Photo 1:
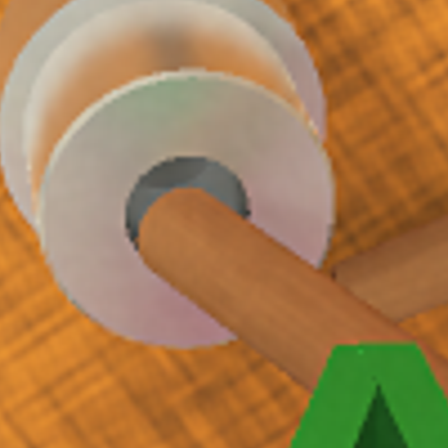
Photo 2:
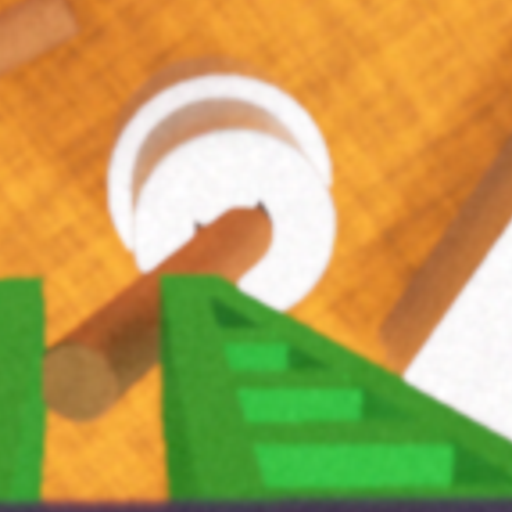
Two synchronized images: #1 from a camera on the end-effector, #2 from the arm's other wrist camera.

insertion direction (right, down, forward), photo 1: [0.00, -0.36, 0.93]
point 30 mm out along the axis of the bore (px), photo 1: (244, 398)
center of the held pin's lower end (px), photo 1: (178, 230)
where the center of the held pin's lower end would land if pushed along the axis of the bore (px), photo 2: (242, 227)
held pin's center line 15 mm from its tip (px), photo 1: (291, 313)
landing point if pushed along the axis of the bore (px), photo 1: (174, 217)
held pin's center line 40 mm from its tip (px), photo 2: (92, 367)
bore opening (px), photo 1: (187, 214)
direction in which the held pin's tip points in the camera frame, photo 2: [0.41, -0.29, 0.87]

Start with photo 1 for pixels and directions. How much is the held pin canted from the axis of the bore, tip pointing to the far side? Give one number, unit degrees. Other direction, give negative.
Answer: -8

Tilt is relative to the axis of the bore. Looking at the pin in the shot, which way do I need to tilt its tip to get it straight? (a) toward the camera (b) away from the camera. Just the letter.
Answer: b

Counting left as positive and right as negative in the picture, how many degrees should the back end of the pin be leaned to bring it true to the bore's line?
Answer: 21°

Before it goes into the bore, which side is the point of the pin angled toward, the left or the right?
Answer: It's angled toward the left.

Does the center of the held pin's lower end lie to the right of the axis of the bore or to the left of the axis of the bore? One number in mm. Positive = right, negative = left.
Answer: -0.9
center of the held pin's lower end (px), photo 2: (244, 234)
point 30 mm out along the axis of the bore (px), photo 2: (266, 333)
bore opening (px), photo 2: (233, 229)
